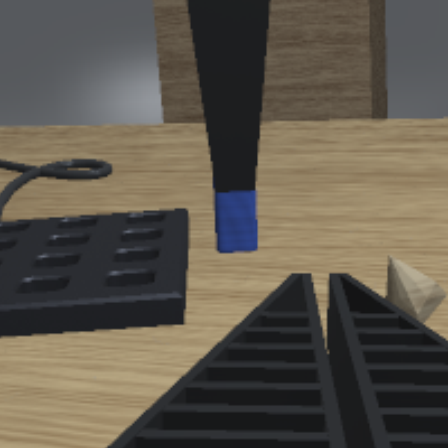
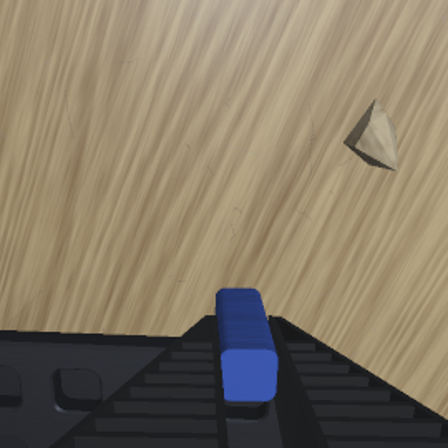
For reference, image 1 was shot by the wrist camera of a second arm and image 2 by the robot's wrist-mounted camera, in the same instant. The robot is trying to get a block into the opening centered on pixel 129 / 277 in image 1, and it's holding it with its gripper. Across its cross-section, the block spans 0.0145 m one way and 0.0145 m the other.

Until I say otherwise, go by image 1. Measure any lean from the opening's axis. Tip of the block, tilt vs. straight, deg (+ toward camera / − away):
-4°
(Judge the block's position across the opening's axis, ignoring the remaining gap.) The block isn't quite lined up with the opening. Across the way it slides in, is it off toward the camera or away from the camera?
away
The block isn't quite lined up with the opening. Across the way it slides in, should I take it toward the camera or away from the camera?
toward
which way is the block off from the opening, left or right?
right
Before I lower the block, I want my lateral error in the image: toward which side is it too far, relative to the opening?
The right.
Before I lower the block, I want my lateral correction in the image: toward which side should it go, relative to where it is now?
The left.
